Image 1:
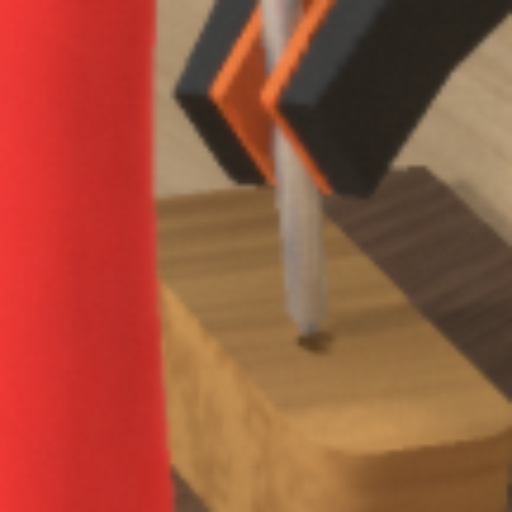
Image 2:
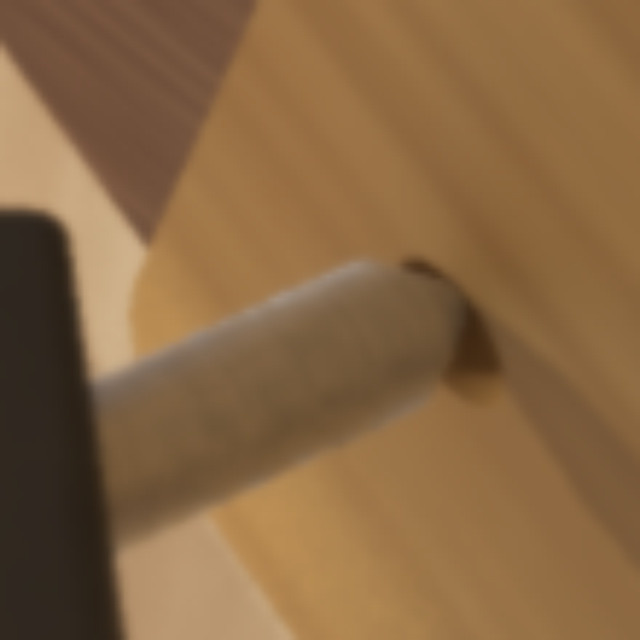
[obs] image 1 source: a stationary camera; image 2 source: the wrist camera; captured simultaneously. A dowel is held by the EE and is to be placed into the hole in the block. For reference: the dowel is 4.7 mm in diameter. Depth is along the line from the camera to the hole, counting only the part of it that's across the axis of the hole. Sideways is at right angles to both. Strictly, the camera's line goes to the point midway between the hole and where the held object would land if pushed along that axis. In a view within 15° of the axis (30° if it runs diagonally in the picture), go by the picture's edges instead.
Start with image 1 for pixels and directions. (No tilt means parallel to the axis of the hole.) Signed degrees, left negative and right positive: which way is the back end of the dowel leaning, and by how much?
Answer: -9°
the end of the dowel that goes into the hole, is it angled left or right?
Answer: right
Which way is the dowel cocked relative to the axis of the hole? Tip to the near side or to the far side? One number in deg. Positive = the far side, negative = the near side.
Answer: -10
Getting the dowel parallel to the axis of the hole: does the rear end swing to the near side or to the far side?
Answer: Near side
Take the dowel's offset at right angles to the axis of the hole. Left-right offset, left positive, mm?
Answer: 1 mm
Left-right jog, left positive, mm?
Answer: -1 mm
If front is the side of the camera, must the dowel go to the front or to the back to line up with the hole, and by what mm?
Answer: To the front, 2 mm.
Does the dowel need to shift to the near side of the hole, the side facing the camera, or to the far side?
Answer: near
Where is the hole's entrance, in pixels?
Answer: (319, 342)
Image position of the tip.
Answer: (310, 333)
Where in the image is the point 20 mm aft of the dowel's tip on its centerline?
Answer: (295, 168)
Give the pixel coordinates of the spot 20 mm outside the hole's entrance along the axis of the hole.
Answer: (333, 188)
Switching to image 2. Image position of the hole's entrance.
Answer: (448, 333)
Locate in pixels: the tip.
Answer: (449, 305)
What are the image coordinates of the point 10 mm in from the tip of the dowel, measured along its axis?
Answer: (217, 413)
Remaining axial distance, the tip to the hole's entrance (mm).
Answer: 0 mm
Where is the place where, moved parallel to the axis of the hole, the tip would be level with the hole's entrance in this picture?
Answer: (457, 300)
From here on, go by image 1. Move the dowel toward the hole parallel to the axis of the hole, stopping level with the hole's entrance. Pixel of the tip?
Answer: (309, 335)
